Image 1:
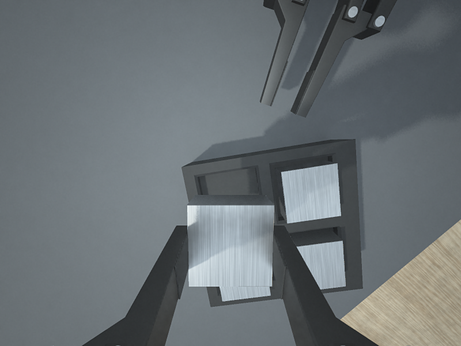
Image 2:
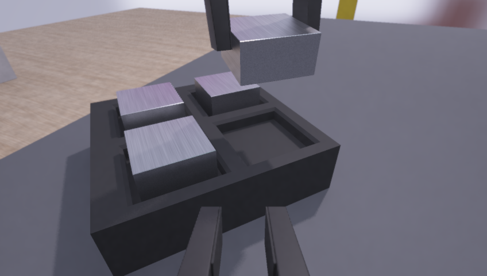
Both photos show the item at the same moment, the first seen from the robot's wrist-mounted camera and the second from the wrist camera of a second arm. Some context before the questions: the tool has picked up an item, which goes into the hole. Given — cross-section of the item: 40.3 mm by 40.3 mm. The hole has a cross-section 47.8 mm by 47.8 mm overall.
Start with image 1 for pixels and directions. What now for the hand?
Swing the item's back end 4.0° further from the camera, pivoting on its leading end. Roll it 9.4° anticlockwise, as seen from its back end. Then guide it straight in.
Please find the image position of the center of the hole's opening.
(231, 201)
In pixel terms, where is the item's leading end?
(230, 228)
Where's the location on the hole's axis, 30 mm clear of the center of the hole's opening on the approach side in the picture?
(230, 215)
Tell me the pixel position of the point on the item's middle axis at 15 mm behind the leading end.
(230, 240)
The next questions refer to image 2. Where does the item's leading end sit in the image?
(264, 65)
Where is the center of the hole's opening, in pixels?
(263, 131)
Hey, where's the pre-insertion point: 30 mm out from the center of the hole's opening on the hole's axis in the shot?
(265, 89)
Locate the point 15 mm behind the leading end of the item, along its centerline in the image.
(265, 38)
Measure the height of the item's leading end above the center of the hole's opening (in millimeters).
43.5
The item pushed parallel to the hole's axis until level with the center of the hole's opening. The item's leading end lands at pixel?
(261, 130)
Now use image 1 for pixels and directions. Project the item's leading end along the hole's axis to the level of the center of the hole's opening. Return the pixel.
(231, 203)
